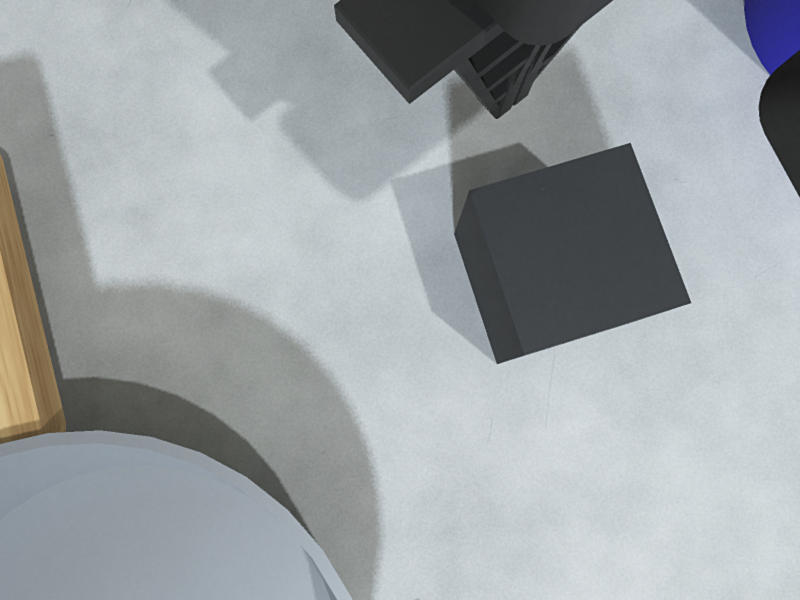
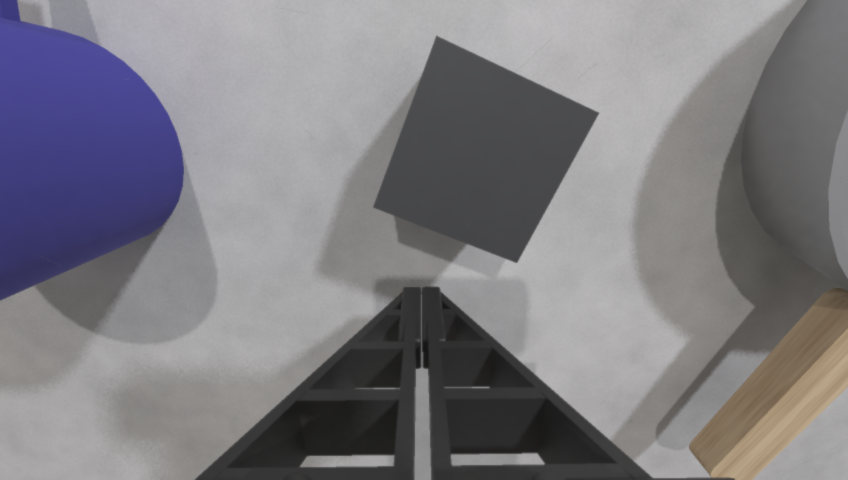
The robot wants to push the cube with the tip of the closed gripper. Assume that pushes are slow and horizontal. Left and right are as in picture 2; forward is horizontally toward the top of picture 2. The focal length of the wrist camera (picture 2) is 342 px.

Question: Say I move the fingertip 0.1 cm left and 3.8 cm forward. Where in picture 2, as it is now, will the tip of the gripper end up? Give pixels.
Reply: (417, 197)

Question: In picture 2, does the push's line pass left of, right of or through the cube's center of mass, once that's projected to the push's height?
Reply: Left of it

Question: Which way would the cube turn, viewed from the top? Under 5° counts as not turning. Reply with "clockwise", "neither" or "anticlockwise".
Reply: clockwise

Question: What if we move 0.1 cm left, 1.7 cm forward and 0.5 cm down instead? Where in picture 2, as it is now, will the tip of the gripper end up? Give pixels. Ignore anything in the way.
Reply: (418, 249)

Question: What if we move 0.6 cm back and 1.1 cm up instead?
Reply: (421, 330)
